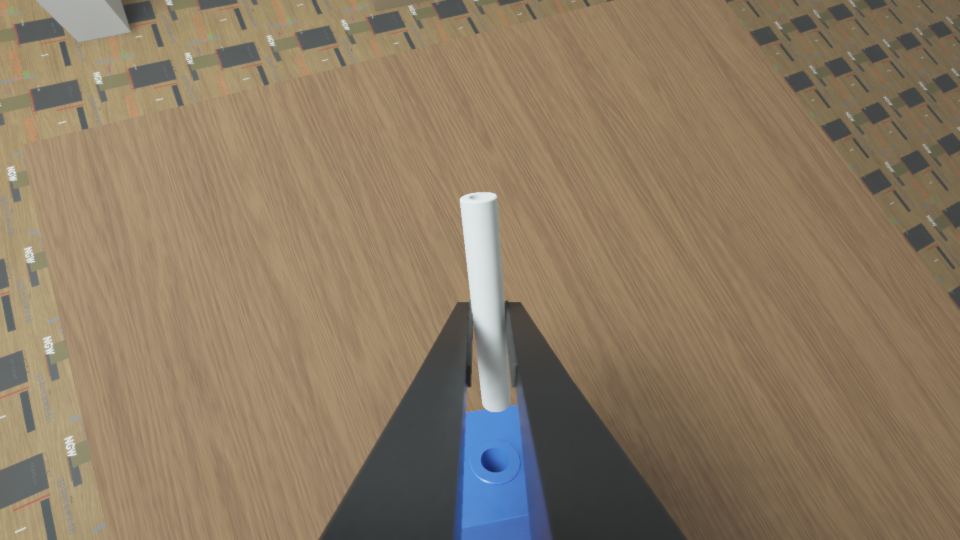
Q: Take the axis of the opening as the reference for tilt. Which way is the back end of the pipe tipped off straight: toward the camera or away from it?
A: The back end is tipped toward the camera.
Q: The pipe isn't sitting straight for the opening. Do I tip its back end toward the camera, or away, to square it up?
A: Away
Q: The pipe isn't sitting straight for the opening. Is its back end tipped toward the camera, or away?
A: Toward
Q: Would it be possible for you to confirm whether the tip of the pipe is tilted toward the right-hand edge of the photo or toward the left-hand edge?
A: It is tilted toward the right-hand edge.
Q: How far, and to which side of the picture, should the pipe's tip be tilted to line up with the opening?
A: 4.8° to the left
